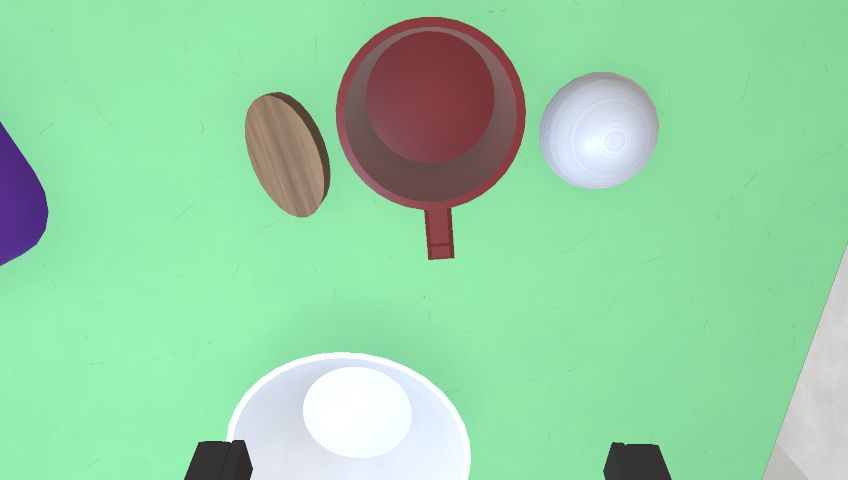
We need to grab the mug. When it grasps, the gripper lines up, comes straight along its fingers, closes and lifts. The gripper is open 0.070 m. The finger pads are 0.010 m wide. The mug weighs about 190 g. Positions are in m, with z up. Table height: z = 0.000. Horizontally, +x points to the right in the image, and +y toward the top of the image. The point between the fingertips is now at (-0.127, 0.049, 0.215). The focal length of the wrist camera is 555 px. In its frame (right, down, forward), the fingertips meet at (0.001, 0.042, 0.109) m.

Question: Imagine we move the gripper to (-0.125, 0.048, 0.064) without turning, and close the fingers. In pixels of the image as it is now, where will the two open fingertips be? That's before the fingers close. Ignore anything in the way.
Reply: (355, 223) and (510, 224)

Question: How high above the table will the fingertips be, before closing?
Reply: 0.064 m

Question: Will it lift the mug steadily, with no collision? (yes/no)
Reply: yes

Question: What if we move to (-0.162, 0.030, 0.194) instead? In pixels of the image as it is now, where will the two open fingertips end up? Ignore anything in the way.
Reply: (141, 456) and (428, 458)

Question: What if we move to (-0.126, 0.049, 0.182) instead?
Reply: (290, 362) and (568, 364)

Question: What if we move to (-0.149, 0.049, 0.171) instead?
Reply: (215, 341) and (474, 342)
